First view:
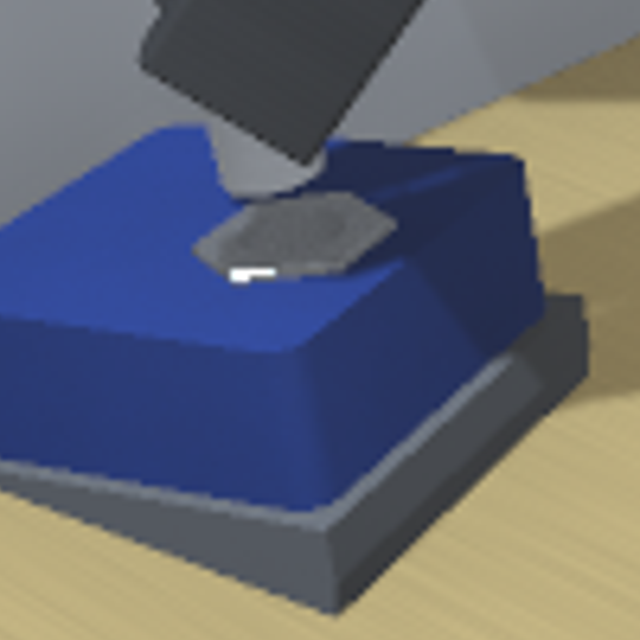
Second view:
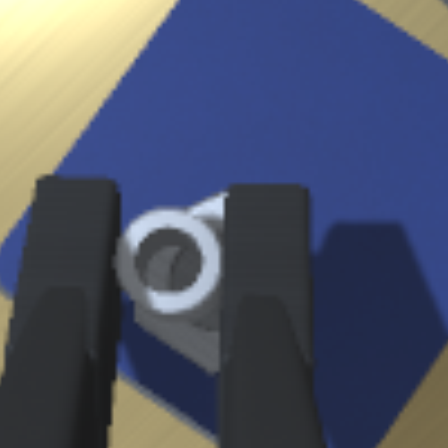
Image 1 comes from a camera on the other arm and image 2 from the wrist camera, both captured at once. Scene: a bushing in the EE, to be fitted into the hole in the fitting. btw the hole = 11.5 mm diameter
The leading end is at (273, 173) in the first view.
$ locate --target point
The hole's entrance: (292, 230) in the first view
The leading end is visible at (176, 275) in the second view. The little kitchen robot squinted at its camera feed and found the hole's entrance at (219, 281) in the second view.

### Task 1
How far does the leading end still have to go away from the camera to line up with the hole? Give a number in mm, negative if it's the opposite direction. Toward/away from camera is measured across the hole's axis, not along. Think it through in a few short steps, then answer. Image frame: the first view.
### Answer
Leading end at (273, 173), hole at (292, 230)
Gap along the axis ≈ 8.4 mm
Pushed straight in, it lands at (288, 248)
Its miss has a component of 16.9 px nearer to the camera
Scale that way ≈ 3.83 px/mm
Offset = 16.9 / 3.83 = 4.4 mm
So: 4.4
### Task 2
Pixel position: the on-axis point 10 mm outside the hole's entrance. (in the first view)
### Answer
(274, 141)
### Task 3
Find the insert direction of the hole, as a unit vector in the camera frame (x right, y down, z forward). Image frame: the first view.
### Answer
[0.13, 0.90, 0.42]
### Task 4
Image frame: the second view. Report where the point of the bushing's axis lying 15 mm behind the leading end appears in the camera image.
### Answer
(171, 264)
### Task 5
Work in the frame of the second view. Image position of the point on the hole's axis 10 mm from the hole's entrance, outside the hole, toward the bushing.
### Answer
(218, 279)
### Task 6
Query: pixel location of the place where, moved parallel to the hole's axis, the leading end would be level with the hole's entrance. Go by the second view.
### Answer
(179, 277)
